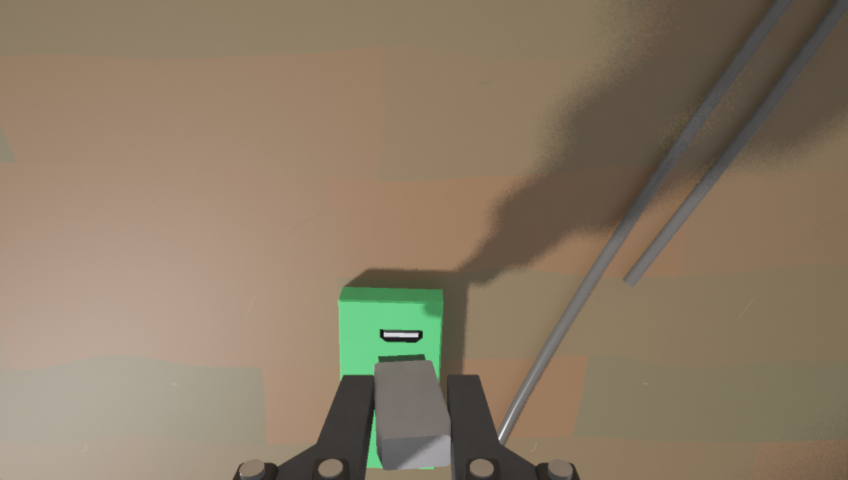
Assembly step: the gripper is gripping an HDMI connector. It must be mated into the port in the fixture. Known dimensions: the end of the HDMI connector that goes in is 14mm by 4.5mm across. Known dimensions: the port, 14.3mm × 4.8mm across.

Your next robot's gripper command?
Tilt the HDMI connector's tail end 5 degrees left and 10 degrees away from the camera, pivoting on its tip. Shift the HDMI connector 1 mm left and 1 mm toward the camera. Then push it straight in.
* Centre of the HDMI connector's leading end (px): [401, 361]
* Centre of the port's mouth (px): [401, 336]
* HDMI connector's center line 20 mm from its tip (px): [406, 391]
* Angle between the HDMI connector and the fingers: 11 degrees
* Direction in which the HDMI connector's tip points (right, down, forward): [-0.11, -0.17, 0.98]
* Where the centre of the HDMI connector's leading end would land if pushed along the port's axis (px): [403, 339]
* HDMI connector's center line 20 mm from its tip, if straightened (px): [398, 402]
